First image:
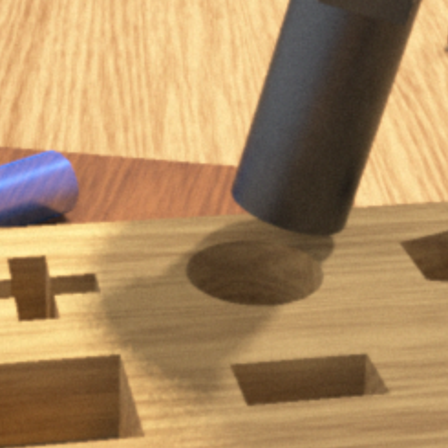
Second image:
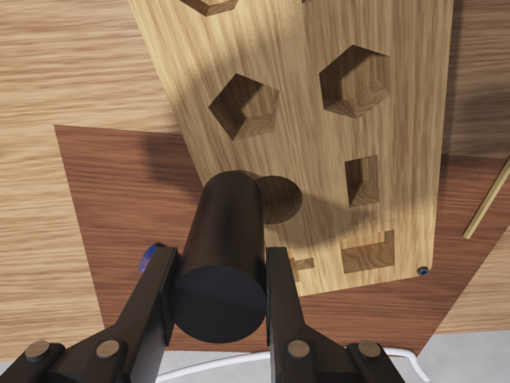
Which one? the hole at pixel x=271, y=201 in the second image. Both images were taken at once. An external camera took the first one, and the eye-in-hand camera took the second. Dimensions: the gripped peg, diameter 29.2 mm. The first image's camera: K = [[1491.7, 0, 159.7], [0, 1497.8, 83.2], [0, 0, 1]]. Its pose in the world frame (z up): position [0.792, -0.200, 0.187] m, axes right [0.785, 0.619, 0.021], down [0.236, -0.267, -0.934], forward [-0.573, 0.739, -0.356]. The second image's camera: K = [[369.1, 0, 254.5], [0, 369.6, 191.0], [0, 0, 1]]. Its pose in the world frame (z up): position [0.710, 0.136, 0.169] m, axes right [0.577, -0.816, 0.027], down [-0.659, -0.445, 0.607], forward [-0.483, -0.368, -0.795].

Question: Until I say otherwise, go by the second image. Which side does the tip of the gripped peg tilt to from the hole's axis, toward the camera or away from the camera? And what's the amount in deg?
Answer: 13.7° away
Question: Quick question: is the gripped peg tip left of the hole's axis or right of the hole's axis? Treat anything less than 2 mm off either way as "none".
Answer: left
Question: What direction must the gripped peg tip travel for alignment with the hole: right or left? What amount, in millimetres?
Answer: 19 mm right
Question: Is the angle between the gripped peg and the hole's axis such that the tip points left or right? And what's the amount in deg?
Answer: 1.2° right
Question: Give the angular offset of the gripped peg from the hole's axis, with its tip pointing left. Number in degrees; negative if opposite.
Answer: -1.2
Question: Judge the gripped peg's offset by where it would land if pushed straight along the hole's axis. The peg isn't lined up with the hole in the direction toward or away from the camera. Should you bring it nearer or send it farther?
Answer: Farther
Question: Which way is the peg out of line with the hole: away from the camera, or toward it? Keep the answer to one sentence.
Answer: It is out of line toward the camera.
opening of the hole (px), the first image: [254, 271]
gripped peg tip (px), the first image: [288, 206]
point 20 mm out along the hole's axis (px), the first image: [258, 193]
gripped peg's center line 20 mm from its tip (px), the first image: [312, 131]
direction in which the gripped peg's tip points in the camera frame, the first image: [-0.26, 0.91, 0.33]
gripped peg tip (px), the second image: [232, 199]
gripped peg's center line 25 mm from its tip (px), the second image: [228, 224]
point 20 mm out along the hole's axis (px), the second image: [273, 228]
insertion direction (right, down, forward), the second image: [-0.03, -0.61, 0.79]
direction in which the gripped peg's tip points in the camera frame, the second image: [0.00, -0.40, 0.92]
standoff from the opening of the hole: 8 mm
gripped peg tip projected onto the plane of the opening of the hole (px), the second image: [232, 189]
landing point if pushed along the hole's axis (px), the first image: [286, 235]
